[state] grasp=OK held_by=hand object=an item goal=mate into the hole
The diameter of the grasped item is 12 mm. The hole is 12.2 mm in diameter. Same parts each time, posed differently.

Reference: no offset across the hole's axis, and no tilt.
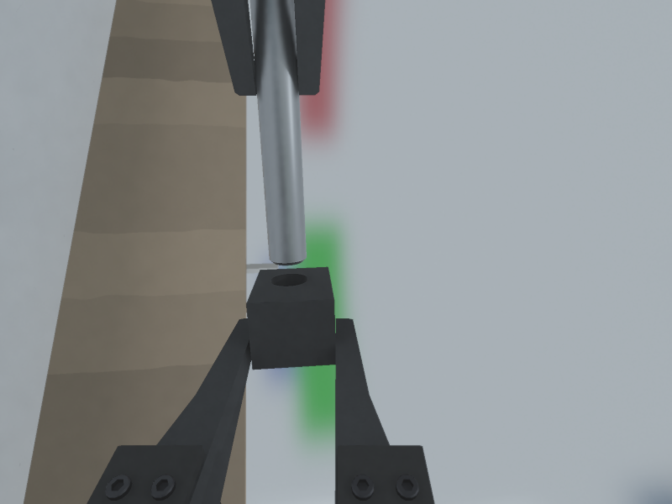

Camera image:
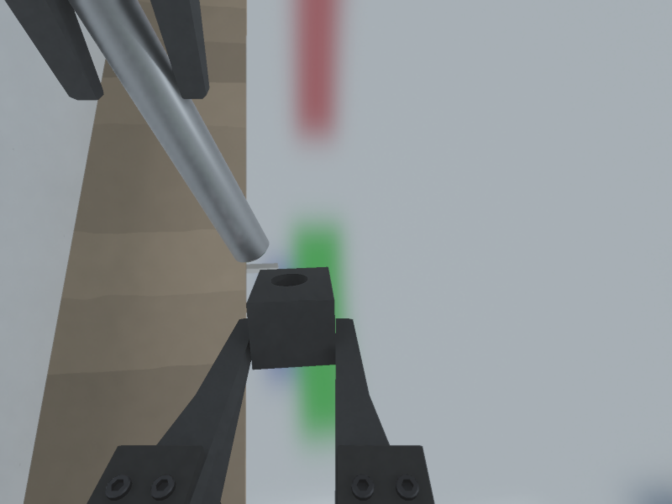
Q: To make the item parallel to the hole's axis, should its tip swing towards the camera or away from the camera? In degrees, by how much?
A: 20° towards
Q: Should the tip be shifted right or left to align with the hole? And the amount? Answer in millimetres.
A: 10.7 mm right
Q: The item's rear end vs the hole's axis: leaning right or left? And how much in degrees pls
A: 21° left
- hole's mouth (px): x=289, y=279

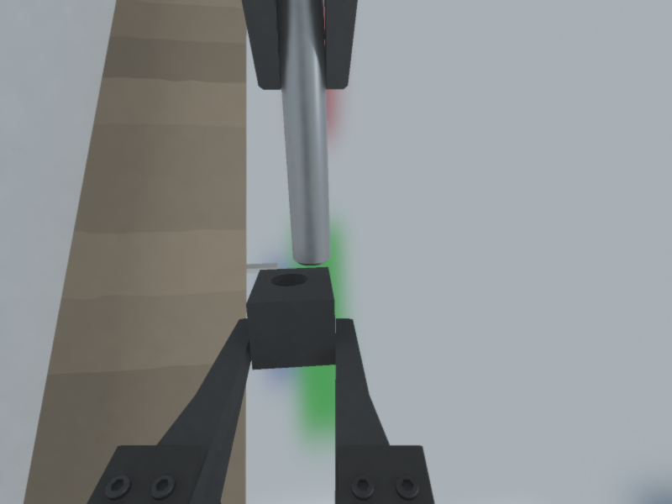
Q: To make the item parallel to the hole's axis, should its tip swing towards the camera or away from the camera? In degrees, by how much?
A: 6° towards
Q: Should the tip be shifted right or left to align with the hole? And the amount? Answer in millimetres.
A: 7.6 mm left
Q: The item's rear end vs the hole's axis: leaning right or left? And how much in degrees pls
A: 1° left
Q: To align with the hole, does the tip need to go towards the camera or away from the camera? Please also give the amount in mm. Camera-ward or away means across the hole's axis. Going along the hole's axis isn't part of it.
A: 2.2 mm away
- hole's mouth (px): x=289, y=279

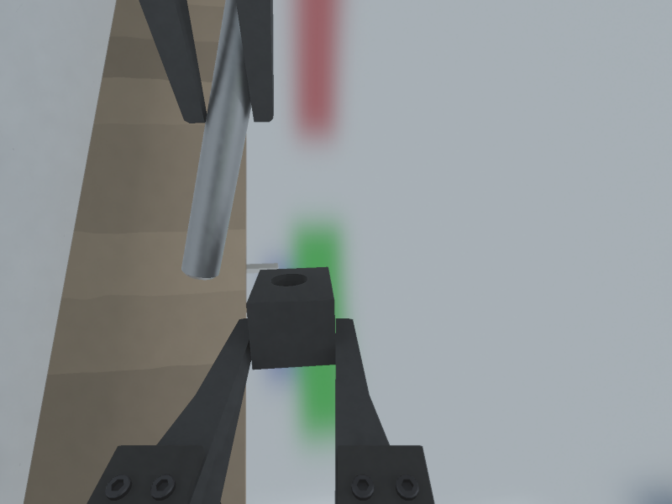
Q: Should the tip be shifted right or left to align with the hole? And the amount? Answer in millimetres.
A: 28.3 mm right
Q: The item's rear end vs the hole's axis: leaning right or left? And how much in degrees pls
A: 16° right
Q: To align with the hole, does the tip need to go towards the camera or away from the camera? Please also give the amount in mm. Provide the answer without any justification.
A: 10.3 mm towards
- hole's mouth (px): x=289, y=279
